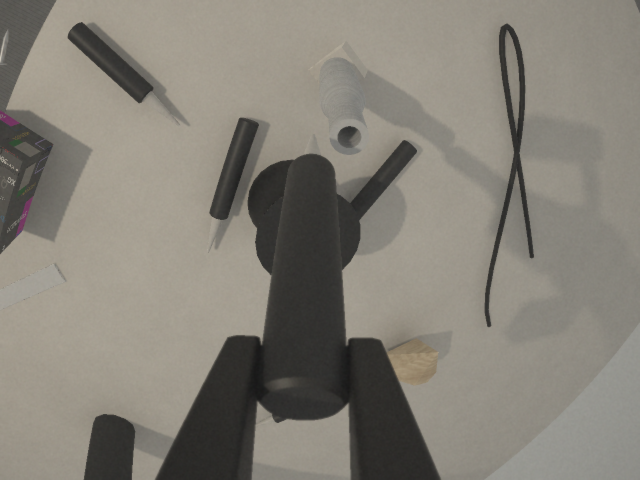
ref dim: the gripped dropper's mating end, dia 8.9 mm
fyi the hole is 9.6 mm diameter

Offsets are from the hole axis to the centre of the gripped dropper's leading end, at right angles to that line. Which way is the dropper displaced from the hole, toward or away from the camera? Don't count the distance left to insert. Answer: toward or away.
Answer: toward
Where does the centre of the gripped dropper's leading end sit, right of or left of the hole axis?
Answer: left
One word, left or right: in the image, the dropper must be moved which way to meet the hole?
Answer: right
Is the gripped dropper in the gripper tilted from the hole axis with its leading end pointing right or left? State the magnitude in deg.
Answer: 0 degrees
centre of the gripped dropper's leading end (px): x=313, y=136
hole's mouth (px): x=349, y=137
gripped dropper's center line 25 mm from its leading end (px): x=311, y=164
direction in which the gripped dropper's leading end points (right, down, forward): [0.00, -0.62, 0.78]
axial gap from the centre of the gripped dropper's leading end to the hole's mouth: 3.5 mm
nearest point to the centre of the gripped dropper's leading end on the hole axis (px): x=350, y=140
